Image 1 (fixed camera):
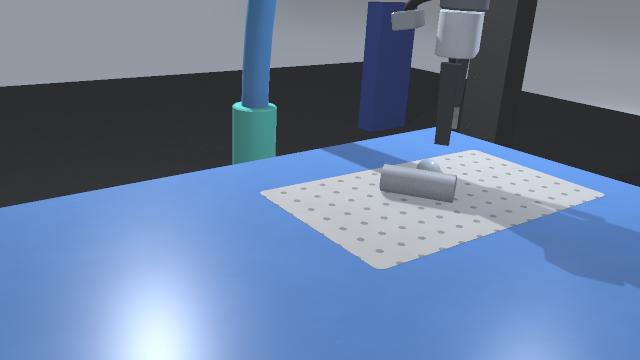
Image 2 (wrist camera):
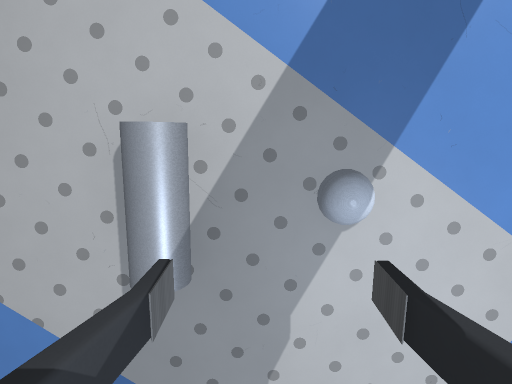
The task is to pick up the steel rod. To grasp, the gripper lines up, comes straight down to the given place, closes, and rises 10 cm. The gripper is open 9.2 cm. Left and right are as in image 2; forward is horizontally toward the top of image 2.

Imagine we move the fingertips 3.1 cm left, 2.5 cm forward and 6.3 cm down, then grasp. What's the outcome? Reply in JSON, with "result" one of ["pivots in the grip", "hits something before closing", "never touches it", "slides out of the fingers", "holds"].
{"result": "hits something before closing"}

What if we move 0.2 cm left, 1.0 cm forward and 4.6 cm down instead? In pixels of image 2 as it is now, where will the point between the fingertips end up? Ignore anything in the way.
(267, 229)

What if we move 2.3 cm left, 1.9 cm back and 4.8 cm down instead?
(232, 273)
